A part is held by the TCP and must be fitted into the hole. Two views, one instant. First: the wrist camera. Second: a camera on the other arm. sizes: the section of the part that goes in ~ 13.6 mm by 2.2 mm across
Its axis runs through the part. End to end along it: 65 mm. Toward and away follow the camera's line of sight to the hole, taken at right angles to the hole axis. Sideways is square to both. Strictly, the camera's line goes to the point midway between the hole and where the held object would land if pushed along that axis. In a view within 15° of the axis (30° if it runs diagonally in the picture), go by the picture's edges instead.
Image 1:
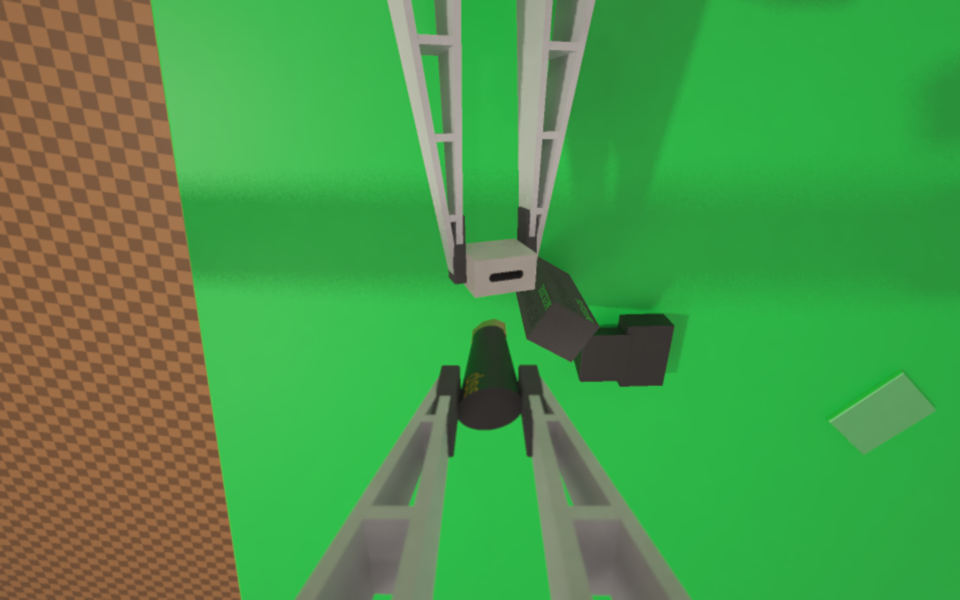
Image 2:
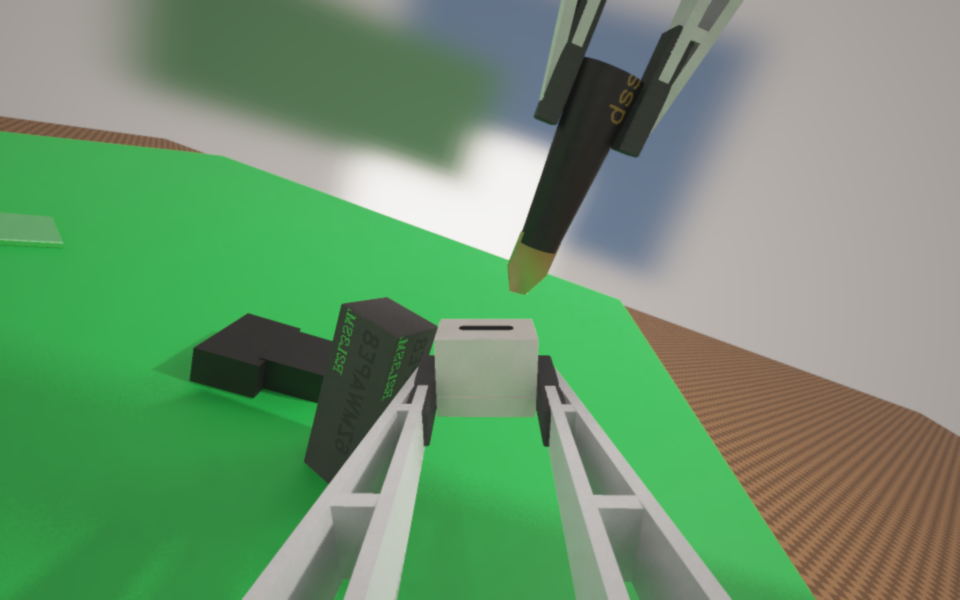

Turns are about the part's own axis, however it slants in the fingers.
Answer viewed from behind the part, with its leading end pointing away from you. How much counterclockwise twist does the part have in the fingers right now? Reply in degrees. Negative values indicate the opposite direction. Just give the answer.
+14
